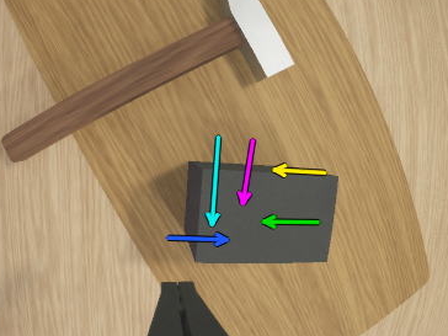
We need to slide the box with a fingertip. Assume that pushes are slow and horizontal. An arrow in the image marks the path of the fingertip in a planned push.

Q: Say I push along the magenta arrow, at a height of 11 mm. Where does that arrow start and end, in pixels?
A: From (252, 140) to (242, 203)

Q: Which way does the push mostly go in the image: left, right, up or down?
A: down

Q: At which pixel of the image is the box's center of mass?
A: (253, 207)

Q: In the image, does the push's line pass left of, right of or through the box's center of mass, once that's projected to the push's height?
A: Through it

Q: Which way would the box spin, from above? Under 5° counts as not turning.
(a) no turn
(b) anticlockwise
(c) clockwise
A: a
